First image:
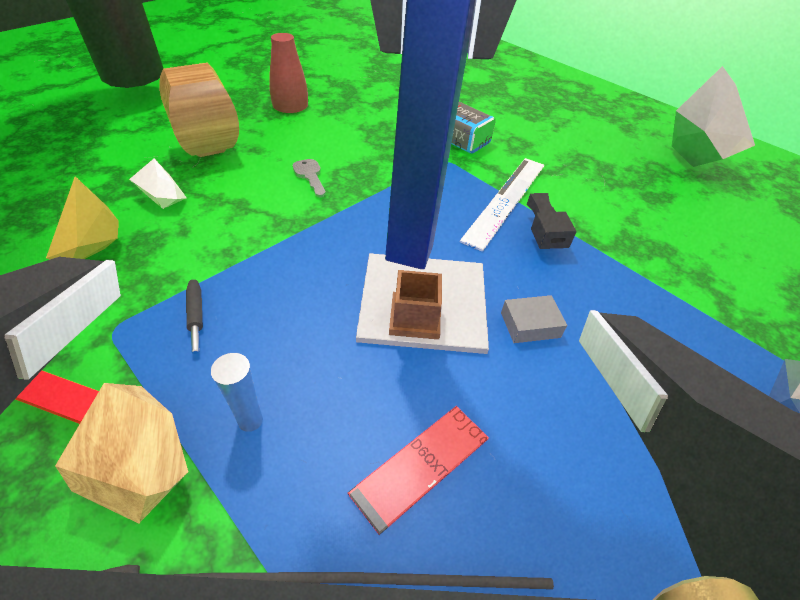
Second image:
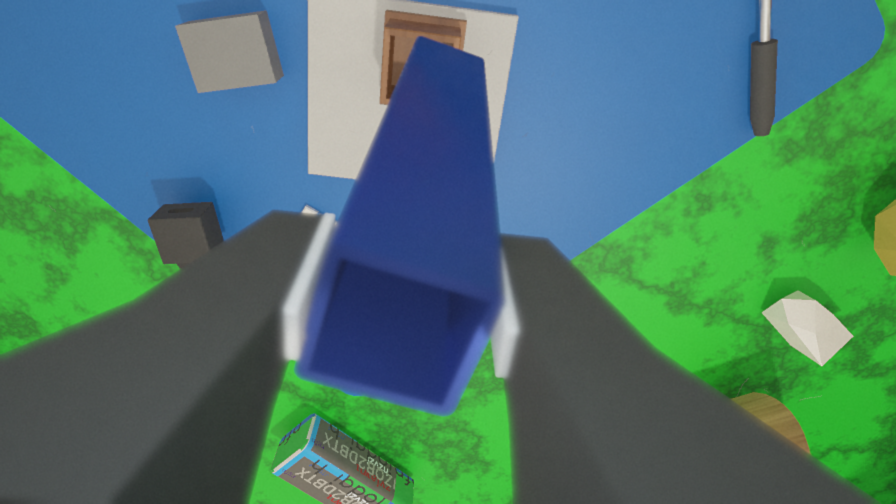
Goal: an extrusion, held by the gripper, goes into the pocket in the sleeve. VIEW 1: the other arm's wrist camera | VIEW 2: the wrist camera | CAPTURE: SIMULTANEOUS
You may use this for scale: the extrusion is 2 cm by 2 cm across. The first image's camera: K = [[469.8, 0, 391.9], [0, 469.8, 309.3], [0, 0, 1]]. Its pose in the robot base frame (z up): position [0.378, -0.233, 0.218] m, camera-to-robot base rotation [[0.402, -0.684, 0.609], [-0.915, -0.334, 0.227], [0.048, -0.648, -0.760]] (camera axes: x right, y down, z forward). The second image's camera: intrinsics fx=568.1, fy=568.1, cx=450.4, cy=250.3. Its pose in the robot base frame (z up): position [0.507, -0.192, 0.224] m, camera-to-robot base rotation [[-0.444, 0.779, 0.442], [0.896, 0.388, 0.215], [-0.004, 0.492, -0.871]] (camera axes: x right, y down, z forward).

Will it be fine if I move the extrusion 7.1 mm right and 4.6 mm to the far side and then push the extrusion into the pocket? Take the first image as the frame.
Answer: No. Roll the extrusion 12° counterclockwise, as seen from its rear end. Then make that move, and push it straight in.
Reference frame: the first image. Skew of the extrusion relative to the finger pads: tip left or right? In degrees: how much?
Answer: left, 2°
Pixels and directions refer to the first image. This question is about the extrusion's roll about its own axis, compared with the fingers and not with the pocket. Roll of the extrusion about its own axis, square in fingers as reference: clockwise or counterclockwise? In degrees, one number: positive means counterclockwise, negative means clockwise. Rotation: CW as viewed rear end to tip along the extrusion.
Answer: -12
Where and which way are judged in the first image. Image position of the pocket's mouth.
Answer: (419,287)
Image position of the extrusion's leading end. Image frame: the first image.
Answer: (409,252)
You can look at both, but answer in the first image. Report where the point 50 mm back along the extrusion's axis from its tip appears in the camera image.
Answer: (421,160)
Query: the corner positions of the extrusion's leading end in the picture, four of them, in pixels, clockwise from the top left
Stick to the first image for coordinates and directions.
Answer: (395,235), (433,244), (424,270), (384,260)
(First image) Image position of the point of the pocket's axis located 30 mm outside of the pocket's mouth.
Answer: (424,245)
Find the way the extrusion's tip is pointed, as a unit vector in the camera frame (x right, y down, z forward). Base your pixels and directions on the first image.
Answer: [-0.07, 0.67, 0.74]
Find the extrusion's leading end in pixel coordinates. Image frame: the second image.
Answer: (440,81)
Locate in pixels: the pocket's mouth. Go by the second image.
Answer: (419,71)
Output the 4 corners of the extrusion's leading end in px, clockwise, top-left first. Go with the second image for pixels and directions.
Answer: (417,34), (486,58), (462,125), (397,103)
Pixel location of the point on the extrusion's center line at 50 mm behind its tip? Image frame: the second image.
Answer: (429,143)
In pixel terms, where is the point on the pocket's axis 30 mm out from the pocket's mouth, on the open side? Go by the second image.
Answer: (413,94)
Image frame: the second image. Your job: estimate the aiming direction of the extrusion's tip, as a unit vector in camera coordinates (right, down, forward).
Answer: [0.03, -0.51, 0.86]
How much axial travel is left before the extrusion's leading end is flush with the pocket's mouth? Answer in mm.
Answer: 28.7 mm
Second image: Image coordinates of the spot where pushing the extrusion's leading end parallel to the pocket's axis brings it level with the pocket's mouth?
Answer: (442,61)
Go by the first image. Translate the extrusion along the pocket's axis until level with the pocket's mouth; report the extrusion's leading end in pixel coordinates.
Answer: (405,291)
